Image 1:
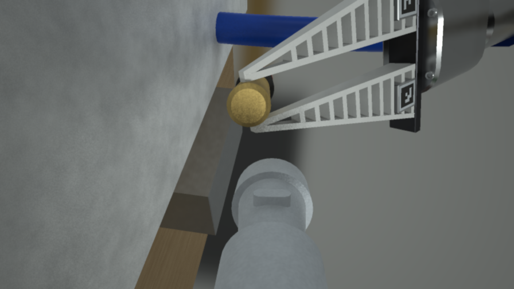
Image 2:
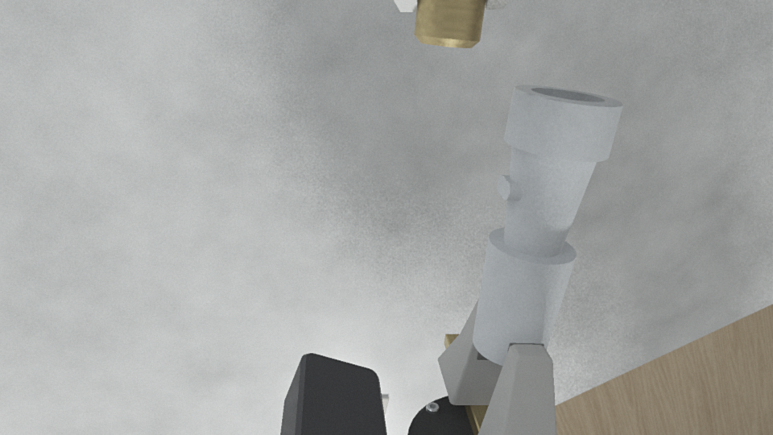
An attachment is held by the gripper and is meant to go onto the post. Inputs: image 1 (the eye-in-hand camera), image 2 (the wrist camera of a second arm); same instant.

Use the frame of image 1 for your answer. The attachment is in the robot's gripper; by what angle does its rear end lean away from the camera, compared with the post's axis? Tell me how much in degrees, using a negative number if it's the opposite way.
-1
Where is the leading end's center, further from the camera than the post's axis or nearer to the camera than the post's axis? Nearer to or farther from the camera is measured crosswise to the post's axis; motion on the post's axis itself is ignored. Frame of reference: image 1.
Further
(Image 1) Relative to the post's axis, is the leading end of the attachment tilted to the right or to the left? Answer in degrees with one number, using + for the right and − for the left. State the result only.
1
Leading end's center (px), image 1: (272, 192)
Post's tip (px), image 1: (248, 106)
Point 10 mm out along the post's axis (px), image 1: (246, 110)
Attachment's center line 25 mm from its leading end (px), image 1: (271, 226)
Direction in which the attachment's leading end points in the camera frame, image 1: [0.05, -0.27, 0.96]
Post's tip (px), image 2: (445, 45)
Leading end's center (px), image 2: (567, 94)
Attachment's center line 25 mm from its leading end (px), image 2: (546, 183)
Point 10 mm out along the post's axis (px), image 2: (441, 83)
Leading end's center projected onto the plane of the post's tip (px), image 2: (574, 59)
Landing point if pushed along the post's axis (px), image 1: (271, 182)
